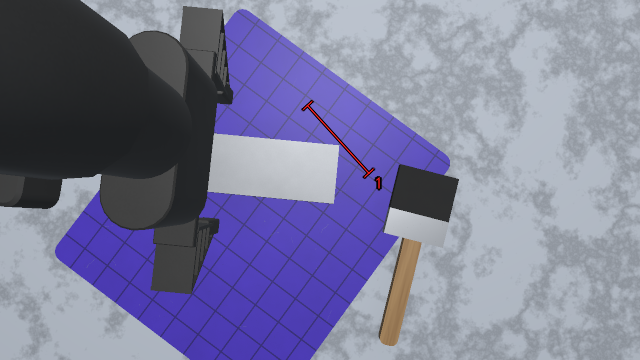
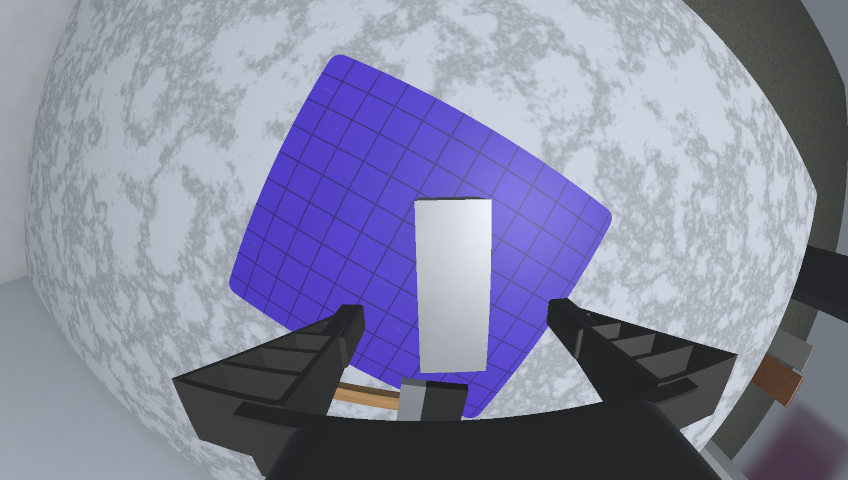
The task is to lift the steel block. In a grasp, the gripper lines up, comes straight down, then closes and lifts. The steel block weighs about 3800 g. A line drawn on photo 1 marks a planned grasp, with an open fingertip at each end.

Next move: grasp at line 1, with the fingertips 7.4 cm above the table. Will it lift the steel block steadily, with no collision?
No.
